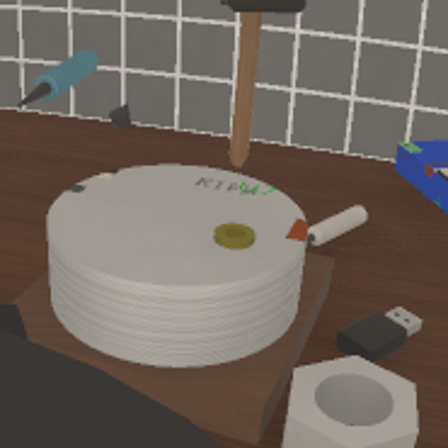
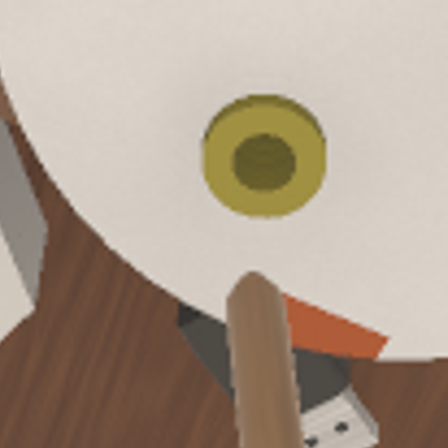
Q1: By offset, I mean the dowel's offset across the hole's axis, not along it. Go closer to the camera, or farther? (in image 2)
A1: Farther.
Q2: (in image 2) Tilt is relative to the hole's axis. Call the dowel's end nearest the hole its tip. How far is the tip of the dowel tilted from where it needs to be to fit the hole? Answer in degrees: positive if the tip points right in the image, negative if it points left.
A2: -5°
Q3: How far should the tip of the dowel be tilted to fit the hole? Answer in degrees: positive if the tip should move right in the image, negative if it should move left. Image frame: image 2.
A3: +5°
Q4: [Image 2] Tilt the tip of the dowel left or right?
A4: Right
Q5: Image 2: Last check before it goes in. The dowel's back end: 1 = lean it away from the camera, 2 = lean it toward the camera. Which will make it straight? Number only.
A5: 2
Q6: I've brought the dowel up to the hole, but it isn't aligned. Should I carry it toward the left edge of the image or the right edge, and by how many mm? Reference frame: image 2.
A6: The right edge, 1 mm
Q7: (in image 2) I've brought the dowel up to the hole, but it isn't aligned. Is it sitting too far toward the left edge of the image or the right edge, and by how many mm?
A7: The left edge, 1 mm
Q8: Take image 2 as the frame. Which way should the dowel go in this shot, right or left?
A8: It should go right.
